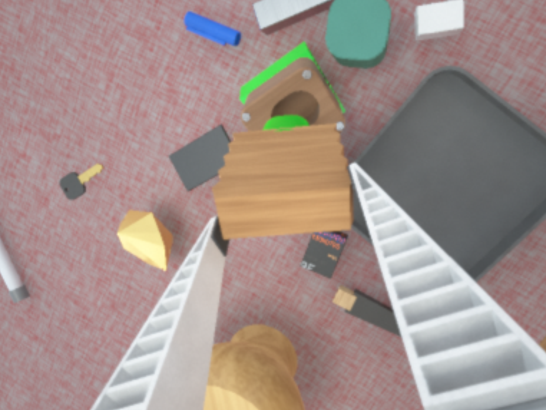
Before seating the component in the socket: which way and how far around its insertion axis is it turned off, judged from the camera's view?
clockwise 29°
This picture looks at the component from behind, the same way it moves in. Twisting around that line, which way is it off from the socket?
Clockwise.
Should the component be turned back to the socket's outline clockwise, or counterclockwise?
counterclockwise
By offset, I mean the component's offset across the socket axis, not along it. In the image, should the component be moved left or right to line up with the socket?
Right
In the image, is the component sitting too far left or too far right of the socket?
Left
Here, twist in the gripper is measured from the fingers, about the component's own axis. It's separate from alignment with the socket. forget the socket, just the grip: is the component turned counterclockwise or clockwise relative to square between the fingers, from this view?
clockwise
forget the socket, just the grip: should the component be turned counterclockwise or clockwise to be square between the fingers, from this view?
counterclockwise
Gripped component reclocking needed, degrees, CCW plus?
+18°
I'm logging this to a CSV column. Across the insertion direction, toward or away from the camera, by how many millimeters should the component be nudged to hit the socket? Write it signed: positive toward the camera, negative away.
5
